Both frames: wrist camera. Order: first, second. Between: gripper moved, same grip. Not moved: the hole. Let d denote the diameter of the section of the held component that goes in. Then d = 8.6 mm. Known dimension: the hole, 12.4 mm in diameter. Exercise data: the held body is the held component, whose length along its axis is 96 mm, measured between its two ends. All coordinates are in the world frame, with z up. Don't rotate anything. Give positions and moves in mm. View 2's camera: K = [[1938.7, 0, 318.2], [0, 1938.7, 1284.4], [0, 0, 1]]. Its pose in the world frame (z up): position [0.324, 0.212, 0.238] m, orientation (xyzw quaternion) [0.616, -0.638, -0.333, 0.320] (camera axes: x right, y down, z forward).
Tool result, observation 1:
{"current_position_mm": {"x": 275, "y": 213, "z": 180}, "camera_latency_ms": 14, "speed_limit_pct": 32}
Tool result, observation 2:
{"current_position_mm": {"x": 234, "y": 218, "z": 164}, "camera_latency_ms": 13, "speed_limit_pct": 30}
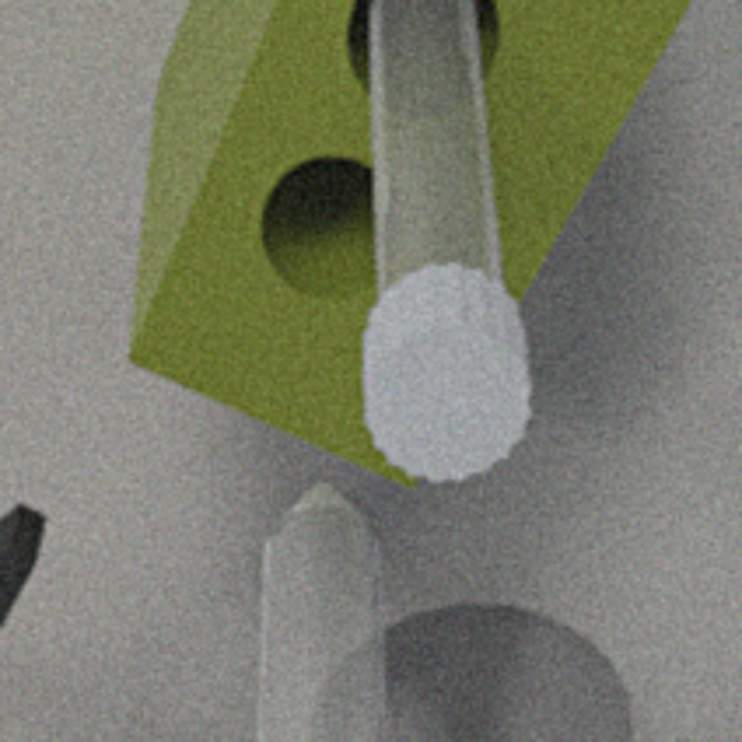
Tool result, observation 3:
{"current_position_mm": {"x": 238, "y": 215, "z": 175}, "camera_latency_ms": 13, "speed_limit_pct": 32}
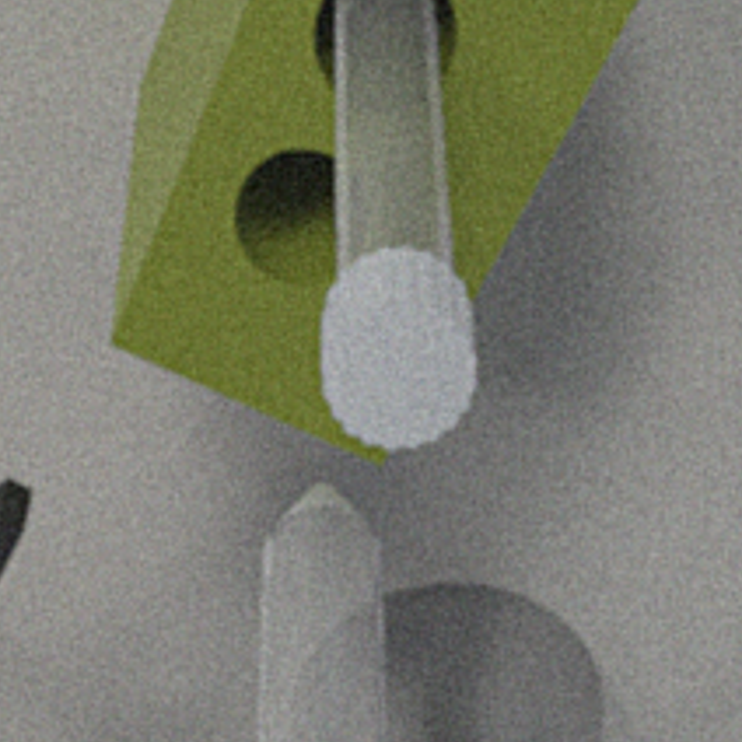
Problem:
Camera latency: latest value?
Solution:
13 ms
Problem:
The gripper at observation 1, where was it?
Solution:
{"x": 275, "y": 213, "z": 180}
